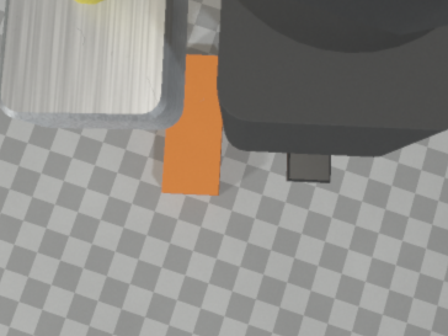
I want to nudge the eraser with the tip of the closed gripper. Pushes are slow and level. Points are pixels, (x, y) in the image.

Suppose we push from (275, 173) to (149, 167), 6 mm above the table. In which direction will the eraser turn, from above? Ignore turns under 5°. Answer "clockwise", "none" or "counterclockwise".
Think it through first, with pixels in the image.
In the image, it goes mostly left.
The center of mass is at (195, 124).
The push's line passes below the center of mass.
Pushing left, below the center of mass, turns it clockwise.
Answer: clockwise
